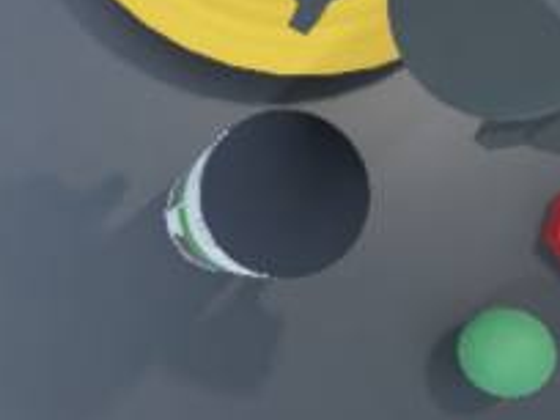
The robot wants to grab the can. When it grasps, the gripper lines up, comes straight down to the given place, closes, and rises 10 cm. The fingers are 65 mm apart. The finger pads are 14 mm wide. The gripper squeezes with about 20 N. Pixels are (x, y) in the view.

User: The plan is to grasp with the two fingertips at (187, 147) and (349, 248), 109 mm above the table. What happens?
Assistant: It's held firmly, and lifts cleanly.
